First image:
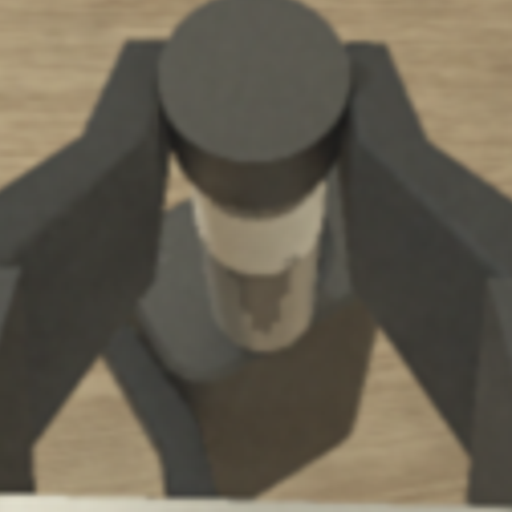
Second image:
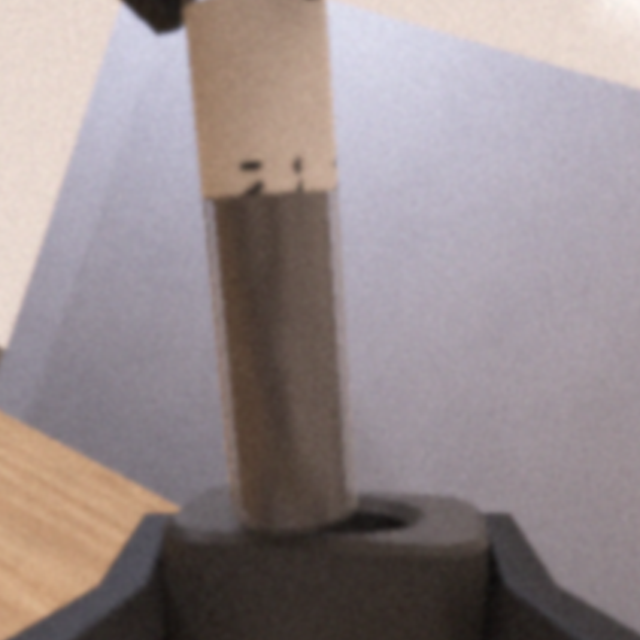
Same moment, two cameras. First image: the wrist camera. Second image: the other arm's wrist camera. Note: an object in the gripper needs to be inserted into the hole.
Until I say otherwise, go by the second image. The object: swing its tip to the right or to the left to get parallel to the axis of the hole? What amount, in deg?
Left, 5°
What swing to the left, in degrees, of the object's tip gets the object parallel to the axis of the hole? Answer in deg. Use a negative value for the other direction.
5
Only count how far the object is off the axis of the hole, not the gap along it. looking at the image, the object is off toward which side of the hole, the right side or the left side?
the left side
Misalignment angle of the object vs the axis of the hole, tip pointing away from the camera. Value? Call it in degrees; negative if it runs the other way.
4
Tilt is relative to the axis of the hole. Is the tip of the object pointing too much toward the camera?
No
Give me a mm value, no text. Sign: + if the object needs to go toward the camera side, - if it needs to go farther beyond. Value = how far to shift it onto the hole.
-7
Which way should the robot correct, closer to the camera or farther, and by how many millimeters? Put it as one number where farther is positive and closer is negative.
+7 mm
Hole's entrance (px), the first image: [269, 247]
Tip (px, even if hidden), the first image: [262, 300]
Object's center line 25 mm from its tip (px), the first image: [260, 250]
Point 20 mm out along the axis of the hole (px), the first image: [271, 190]
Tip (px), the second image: [295, 514]
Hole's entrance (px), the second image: [347, 512]
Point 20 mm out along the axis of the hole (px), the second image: [352, 367]
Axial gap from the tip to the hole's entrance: 1 mm
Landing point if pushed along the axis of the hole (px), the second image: [295, 524]
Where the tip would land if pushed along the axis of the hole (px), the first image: [262, 304]
